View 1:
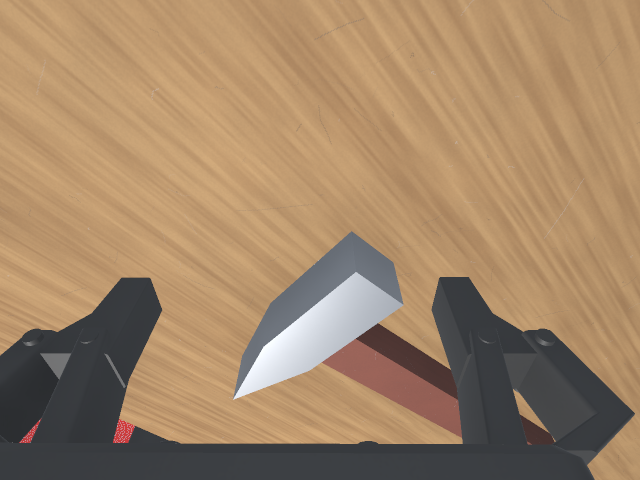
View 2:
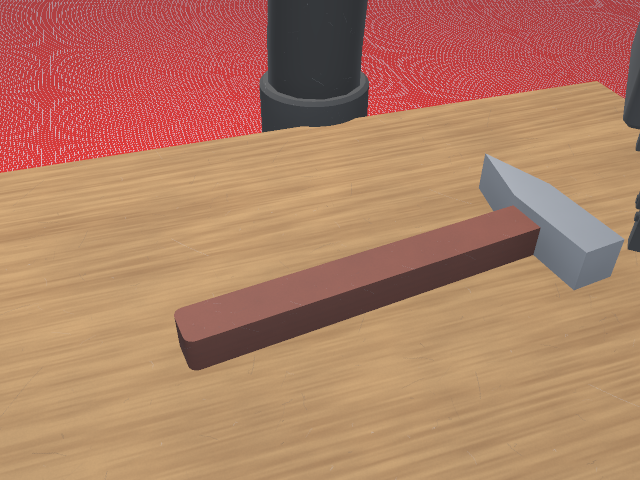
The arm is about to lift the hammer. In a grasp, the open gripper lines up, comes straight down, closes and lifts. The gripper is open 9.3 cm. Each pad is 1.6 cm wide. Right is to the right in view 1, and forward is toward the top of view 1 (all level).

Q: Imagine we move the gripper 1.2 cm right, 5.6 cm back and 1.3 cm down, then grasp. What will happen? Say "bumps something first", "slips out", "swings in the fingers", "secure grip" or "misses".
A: misses
